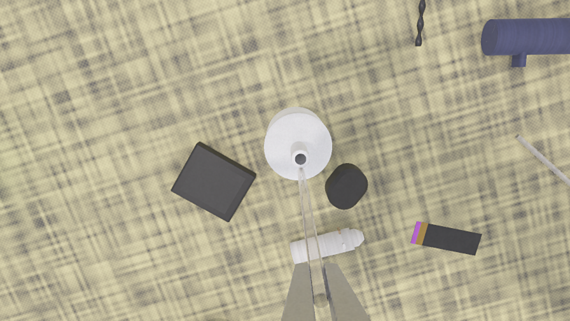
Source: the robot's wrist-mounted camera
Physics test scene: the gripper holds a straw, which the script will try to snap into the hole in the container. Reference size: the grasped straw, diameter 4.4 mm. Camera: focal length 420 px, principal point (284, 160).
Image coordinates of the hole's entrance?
(300, 159)
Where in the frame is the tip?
(300, 171)
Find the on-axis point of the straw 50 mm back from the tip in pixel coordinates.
(305, 197)
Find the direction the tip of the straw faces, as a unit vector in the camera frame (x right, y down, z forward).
[0.00, -0.22, 0.98]
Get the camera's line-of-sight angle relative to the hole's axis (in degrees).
12°
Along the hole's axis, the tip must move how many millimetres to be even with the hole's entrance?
Hard to tell from nearly end-on: about 0 to 16 mm. A look from the side would help.
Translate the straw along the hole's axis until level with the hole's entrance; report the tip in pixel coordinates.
(300, 166)
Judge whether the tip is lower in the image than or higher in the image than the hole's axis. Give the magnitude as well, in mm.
Lower, 4.6 mm
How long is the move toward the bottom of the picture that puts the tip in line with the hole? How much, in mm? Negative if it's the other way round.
-4.6
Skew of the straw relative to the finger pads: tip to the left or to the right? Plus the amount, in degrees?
0°
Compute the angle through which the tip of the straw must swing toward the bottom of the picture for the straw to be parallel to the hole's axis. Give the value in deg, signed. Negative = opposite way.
0
